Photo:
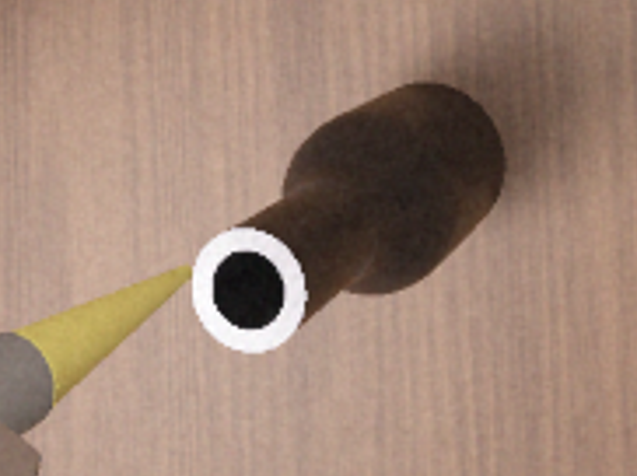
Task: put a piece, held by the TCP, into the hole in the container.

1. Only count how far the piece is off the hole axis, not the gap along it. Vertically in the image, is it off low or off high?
High

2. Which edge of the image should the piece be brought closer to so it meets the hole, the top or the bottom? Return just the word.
bottom

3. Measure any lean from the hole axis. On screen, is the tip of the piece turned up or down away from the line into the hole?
up

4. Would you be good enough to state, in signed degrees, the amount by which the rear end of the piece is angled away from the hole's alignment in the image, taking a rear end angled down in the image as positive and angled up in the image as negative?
+6°

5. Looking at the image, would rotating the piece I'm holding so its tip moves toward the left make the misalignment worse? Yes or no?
No

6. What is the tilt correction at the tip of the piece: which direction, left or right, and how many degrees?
Left, 8°

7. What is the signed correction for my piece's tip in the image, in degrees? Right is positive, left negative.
-8°

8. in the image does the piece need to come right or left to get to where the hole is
right
